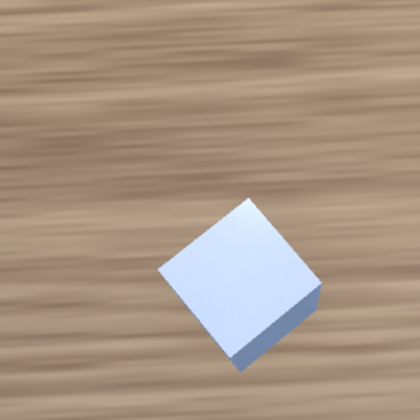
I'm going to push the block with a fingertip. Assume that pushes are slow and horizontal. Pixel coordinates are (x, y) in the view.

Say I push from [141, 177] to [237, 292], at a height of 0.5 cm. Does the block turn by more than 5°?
No.
